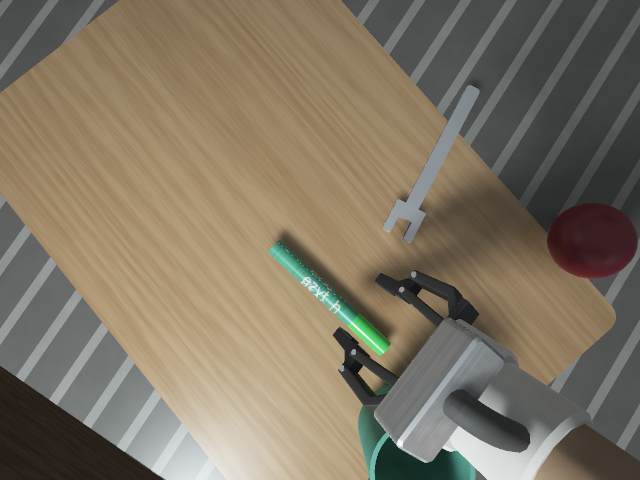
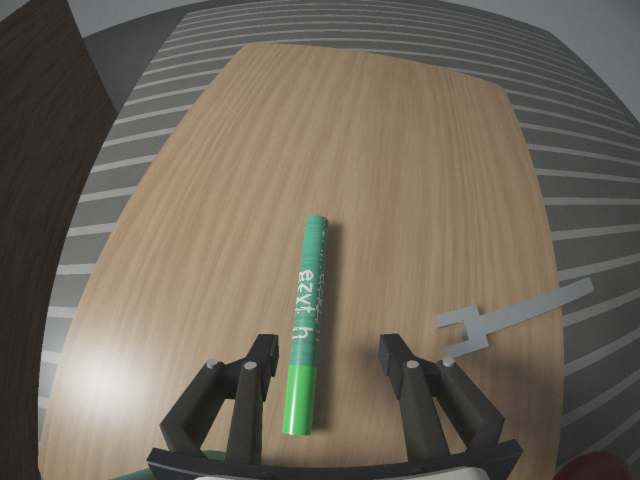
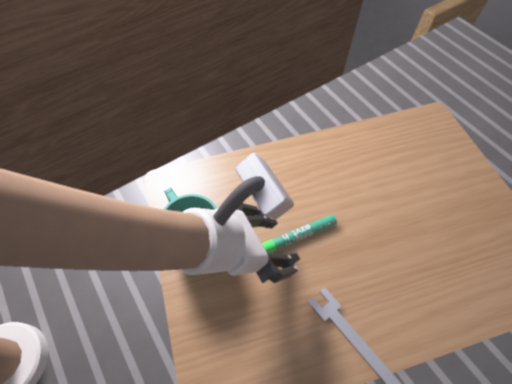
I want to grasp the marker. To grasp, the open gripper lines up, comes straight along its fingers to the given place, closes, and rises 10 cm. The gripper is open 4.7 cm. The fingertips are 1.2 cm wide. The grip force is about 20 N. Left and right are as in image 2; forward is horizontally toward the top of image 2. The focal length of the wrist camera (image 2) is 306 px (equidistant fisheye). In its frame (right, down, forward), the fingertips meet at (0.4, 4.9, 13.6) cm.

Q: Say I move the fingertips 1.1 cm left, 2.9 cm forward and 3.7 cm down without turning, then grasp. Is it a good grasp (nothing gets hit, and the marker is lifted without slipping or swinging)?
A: Yes.

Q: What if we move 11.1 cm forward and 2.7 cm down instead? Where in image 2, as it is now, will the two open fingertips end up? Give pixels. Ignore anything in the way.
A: (292, 190) and (358, 191)

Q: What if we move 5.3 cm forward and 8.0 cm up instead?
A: (263, 127) and (408, 131)

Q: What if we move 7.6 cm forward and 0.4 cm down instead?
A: (286, 213) and (367, 214)

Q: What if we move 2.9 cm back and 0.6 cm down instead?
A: (278, 406) and (378, 405)

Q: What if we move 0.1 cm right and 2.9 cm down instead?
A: (285, 353) and (369, 353)

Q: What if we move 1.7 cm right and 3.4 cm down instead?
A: (315, 355) and (396, 353)

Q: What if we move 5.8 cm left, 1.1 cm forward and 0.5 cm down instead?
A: (174, 318) and (259, 324)

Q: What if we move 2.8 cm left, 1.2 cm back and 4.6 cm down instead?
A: (242, 374) and (319, 377)
